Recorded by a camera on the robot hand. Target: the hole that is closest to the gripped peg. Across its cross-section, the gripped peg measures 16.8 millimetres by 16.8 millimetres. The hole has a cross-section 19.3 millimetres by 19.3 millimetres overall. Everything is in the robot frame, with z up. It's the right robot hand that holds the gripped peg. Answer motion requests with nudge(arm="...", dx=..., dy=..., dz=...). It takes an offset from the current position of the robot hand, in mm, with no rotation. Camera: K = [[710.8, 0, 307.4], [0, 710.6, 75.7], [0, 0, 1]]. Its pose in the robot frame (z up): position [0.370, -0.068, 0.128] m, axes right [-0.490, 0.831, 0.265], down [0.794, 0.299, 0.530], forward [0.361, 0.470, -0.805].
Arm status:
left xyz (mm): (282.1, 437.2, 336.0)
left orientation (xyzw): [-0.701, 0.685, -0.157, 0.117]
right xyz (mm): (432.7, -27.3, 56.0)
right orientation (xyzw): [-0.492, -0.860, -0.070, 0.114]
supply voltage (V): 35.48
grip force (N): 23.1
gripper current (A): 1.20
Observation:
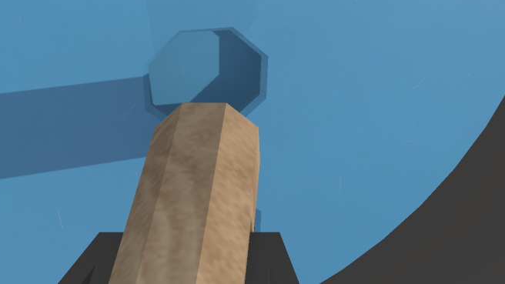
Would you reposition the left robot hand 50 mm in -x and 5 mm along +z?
nudge(arm="left", dx=-50.0, dy=0.0, dz=5.0)
